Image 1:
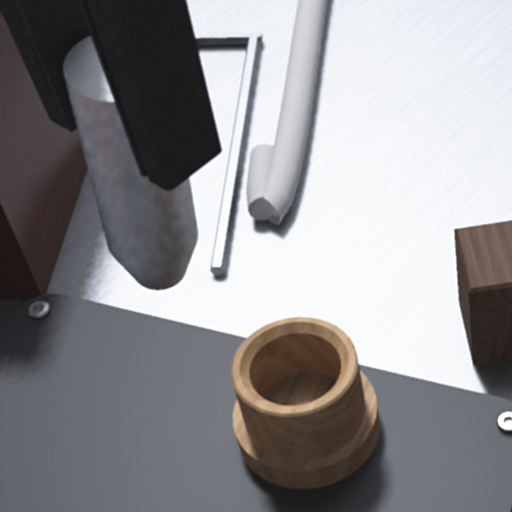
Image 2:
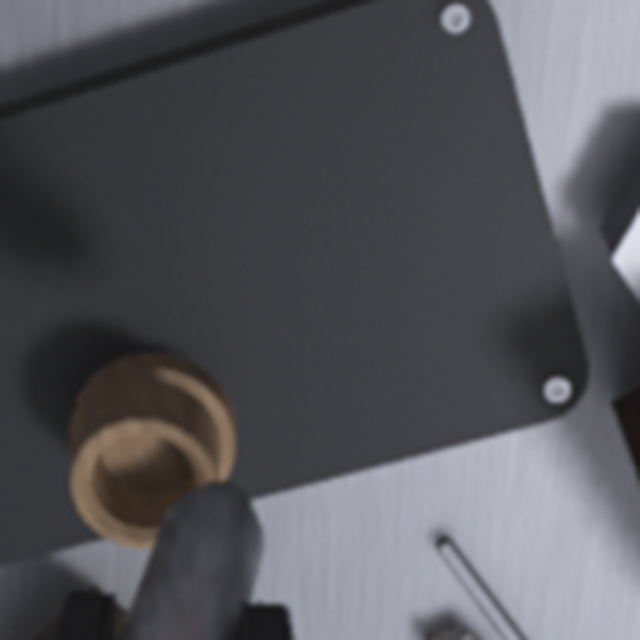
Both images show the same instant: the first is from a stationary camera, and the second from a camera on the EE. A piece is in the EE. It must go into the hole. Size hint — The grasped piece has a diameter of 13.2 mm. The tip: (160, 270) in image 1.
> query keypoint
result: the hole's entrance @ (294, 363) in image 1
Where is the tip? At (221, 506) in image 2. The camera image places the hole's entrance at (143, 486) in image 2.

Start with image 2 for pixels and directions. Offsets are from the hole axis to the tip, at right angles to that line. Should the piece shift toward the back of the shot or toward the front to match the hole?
Toward the back

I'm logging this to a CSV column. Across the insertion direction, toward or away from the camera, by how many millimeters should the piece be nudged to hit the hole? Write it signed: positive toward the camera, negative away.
-13

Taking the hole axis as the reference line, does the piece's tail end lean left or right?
Left

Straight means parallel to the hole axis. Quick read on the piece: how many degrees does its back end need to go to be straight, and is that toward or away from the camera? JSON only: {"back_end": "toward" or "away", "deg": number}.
{"back_end": "toward", "deg": 1.9}
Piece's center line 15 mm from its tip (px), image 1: (146, 204)
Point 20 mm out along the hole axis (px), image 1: (276, 285)
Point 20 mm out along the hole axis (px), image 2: (129, 555)
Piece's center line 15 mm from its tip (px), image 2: (203, 568)
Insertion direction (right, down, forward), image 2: [0.08, -0.42, 0.90]
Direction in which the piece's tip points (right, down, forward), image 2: [0.18, -0.44, 0.88]
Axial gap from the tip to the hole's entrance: 26 mm
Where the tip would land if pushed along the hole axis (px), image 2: (231, 419)
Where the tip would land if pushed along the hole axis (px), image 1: (193, 372)
